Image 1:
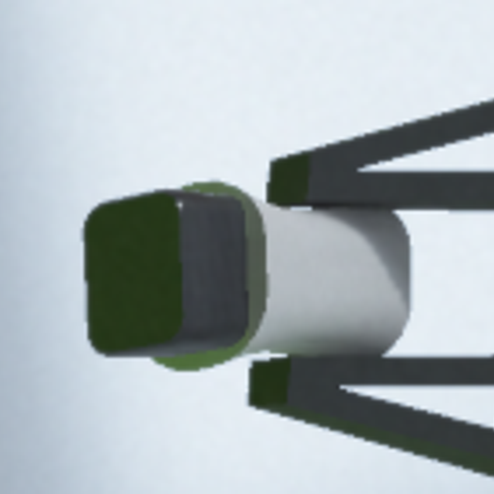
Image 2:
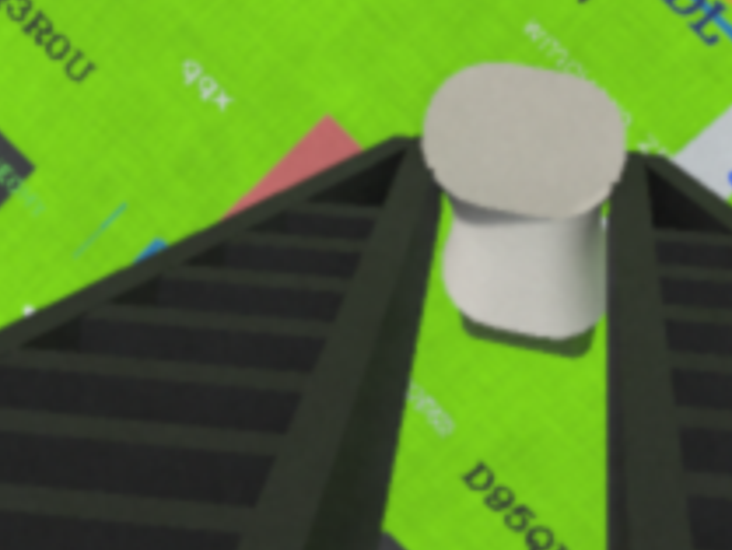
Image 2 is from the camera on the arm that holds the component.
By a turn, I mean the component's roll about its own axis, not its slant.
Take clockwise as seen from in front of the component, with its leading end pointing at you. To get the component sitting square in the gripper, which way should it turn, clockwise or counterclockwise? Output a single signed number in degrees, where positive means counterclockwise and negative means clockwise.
-7
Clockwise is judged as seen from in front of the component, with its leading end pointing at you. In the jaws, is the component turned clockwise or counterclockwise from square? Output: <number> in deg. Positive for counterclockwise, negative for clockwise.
7
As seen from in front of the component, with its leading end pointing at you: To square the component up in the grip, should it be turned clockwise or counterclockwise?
clockwise
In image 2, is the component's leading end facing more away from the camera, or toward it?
away
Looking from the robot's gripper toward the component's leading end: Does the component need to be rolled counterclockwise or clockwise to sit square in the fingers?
counterclockwise
